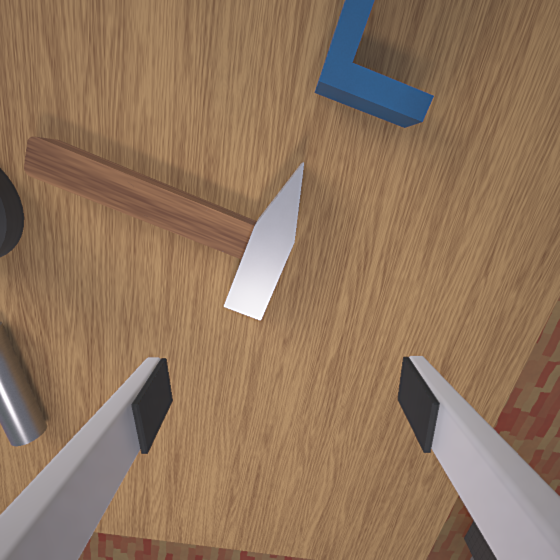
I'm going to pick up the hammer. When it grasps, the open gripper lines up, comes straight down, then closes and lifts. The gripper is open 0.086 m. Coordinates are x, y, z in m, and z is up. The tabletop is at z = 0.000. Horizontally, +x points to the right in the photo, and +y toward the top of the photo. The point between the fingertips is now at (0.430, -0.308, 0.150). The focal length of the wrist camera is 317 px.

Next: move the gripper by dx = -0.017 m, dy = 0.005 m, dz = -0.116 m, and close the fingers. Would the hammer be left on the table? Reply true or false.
true
